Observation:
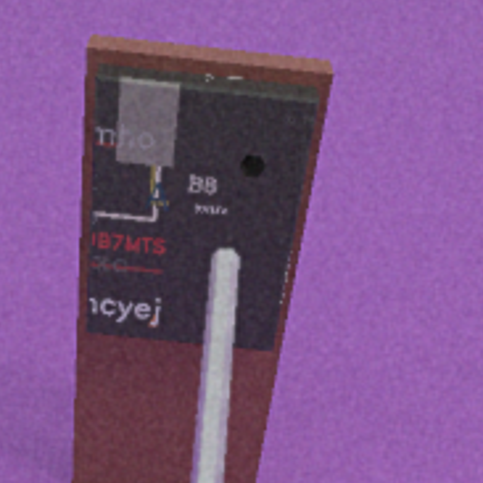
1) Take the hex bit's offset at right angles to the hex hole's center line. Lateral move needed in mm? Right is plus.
3.9 mm

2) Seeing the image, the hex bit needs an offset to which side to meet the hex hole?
The right

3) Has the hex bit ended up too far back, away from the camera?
Yes

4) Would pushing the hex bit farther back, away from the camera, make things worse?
Yes

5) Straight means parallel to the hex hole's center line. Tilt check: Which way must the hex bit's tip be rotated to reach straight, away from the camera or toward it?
The tip must be rotated 19° away from the camera.

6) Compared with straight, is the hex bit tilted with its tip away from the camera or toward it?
It's tilted with its tip toward the camera.

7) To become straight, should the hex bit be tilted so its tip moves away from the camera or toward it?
It should be tilted so its tip moves away from the camera.

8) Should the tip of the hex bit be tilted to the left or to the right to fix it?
The tip should be tilted to the left.

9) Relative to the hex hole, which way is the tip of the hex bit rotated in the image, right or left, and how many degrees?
Right, 4 degrees

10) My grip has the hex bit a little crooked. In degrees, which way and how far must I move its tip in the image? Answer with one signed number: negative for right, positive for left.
4°
